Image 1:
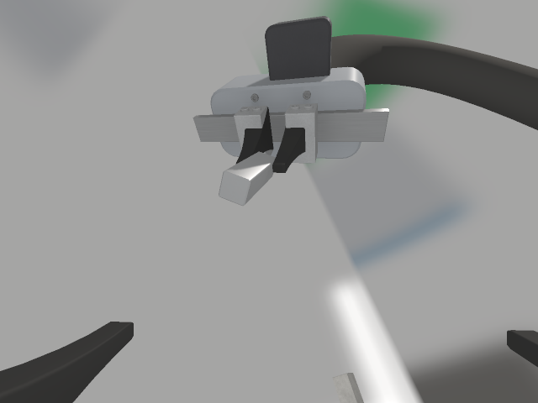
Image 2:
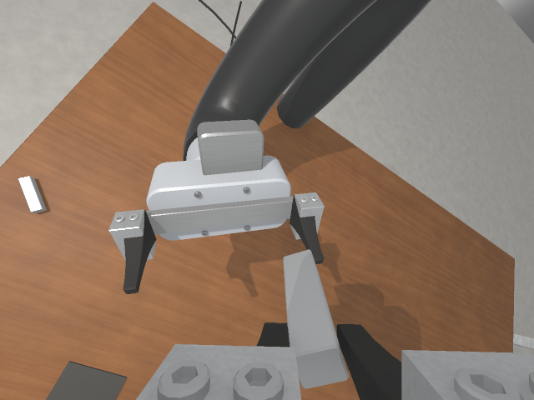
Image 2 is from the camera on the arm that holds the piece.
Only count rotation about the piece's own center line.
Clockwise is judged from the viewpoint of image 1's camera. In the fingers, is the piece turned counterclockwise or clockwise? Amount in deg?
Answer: 18.6° clockwise

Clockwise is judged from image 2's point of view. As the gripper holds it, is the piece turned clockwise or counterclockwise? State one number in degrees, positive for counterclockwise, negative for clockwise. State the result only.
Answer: +18.6

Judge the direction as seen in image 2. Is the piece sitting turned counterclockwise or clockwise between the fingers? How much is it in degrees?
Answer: 18.6° counterclockwise
